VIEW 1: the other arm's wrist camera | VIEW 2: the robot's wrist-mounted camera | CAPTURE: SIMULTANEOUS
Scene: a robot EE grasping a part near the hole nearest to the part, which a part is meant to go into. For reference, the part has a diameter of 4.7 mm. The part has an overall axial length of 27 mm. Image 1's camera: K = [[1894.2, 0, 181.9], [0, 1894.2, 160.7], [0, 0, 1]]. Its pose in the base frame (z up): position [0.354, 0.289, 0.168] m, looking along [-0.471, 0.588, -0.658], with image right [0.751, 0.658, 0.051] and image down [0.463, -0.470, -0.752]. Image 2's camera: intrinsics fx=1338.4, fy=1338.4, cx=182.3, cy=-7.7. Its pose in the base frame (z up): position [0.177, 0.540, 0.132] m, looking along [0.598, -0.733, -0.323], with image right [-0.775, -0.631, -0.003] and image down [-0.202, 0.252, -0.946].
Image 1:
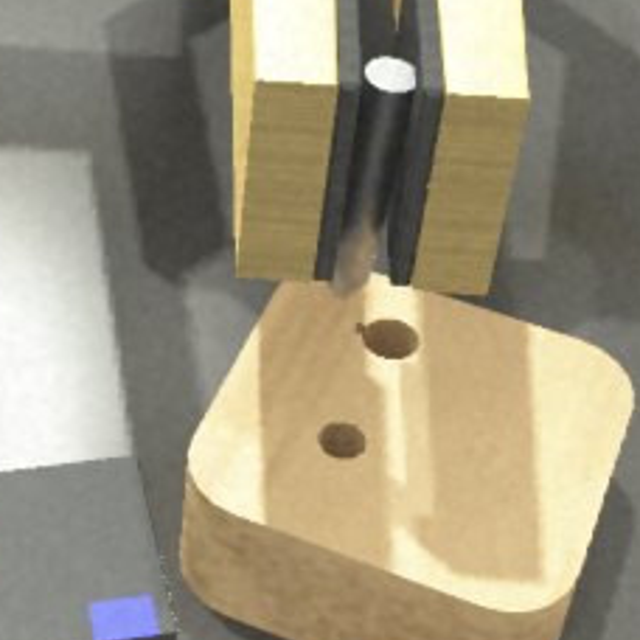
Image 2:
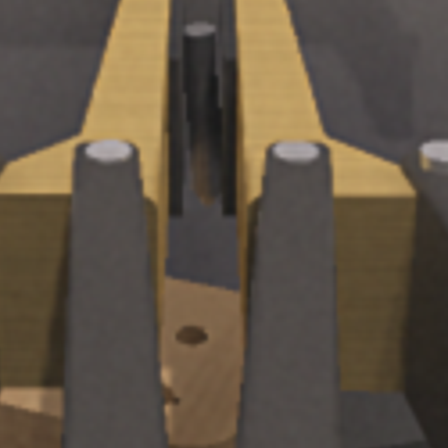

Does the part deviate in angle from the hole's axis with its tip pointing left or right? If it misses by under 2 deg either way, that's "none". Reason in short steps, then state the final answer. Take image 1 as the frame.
Tip at (341, 292)
20 mm back along its center line: (377, 136)
If it were straight, that would be at (365, 135)
The difference has a component of 12.4 px right
At about 11.18 px/mm, that's 12.4 / 11.18 = 1.1 mm
Its upper end leans asin(1.1 / 20) = 3° that way, so its tip points left
So: Left
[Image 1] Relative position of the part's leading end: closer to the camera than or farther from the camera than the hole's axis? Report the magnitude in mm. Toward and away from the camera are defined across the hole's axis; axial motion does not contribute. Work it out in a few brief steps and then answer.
Image 1: tip at (341, 292), hole at (342, 439)
Image 2: tip at (208, 202), hole at (191, 334)
Let g be the gap along the axis, d the offset away from image 1's camera, and s the offset to the right in image 1
s ≈ -2.4 mm
In image 1 it looks 13.9 mm out along the axis: 0.66 g + 0.75 d + 0.01 s = 13.9
In image 2 it looks 18.8 mm out along the axis: 0.84 g - 0.54 d + 0.07 s = 18.8
Solving: g = 22.0 mm, d = -0.8 mm
So: Closer, 0.8 mm
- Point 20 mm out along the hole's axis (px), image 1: (364, 305)
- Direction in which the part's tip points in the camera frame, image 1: [-0.11, 0.75, 0.66]
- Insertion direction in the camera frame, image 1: [-0.05, 0.75, 0.66]
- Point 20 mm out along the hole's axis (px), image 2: (191, 217)
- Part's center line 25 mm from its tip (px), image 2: (199, 43)
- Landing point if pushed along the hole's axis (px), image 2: (208, 333)
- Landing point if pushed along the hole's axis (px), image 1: (319, 441)
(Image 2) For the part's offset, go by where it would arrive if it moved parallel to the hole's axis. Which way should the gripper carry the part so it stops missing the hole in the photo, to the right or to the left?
It should carry it to the left.
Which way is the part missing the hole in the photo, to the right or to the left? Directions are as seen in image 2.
It's missing it to the right.
